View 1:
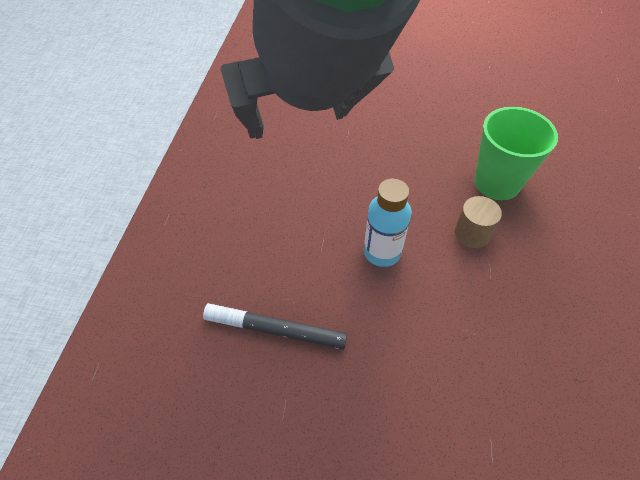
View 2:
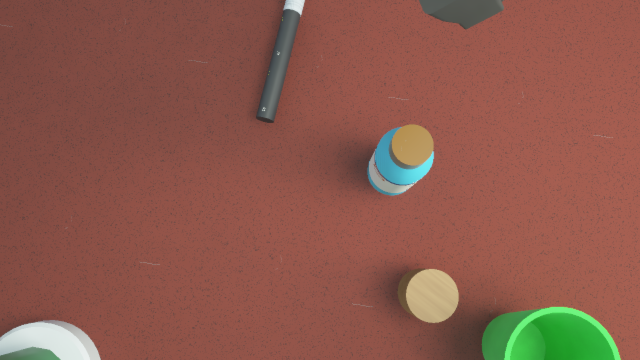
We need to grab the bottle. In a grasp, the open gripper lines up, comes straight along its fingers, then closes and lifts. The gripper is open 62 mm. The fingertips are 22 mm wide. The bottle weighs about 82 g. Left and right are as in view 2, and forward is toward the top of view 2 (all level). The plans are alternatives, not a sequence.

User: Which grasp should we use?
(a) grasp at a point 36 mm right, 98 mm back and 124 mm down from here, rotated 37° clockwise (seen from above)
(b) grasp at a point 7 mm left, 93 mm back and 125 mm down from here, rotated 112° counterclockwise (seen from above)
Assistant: (b)

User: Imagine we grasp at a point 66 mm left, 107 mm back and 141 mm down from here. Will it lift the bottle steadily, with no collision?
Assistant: No

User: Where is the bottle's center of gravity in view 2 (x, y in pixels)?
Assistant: (399, 161)

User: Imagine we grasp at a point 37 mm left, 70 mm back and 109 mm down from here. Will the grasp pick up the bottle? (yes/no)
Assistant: no

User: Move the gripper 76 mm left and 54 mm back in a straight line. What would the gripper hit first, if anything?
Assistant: Nothing

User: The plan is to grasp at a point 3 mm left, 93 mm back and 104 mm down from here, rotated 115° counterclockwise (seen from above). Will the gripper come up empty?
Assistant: No.
